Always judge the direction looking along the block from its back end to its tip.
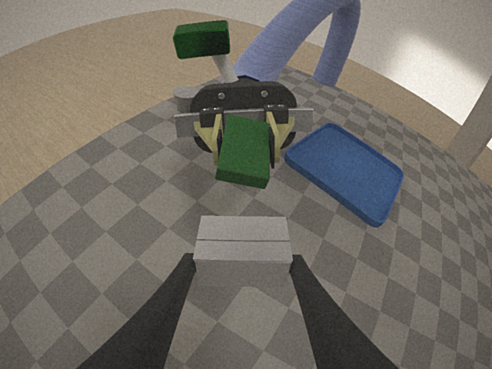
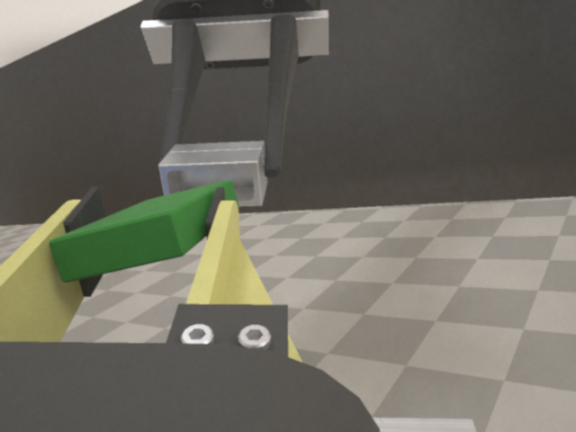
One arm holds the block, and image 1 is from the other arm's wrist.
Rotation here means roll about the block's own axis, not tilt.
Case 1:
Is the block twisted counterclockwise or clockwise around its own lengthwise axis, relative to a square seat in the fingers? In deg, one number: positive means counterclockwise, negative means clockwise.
+14.6
